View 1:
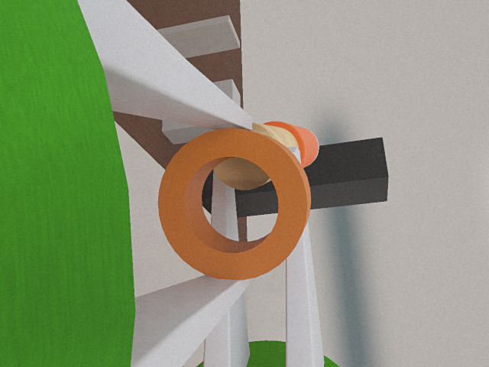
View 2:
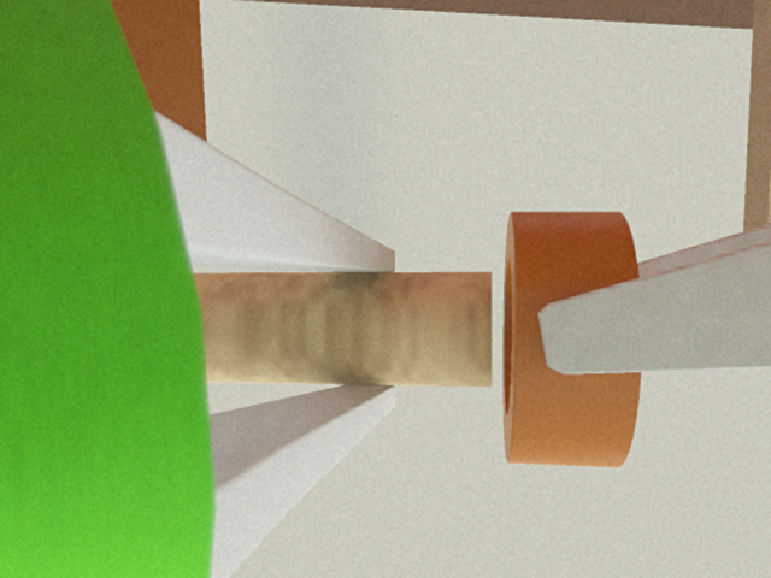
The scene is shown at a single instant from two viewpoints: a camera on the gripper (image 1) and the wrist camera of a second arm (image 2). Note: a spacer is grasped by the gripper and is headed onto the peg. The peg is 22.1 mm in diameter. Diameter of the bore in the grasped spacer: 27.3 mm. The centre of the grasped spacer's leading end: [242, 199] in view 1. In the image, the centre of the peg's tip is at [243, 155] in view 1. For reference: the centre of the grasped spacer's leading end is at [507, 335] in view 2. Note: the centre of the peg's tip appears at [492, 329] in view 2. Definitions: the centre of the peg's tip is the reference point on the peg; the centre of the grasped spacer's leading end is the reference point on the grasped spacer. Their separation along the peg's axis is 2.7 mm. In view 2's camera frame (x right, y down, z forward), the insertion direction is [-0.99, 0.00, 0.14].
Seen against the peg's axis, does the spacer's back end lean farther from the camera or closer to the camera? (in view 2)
farther
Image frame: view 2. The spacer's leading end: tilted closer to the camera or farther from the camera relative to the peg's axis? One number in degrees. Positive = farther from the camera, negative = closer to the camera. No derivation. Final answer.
-2
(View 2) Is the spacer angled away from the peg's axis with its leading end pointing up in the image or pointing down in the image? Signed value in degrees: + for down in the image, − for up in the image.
-1
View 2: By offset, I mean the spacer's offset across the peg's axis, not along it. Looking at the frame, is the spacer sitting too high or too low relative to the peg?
Too low
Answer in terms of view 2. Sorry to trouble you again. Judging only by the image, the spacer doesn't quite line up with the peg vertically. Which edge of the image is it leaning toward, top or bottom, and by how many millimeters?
Bottom, 1 mm
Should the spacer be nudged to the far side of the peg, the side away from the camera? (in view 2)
Yes
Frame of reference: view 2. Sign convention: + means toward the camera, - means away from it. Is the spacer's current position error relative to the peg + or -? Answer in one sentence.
The error is +.
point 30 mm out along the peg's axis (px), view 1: [219, 159]
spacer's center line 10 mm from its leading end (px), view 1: [236, 202]
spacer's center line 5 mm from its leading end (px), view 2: [536, 336]
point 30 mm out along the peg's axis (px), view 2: [654, 330]
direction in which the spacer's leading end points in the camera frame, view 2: [-0.99, -0.02, 0.11]
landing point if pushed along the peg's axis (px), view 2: [492, 335]
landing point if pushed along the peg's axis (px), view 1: [244, 198]
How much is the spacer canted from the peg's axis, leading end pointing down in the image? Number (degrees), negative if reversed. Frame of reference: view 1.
2
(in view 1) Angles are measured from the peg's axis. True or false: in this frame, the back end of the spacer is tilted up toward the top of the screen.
True
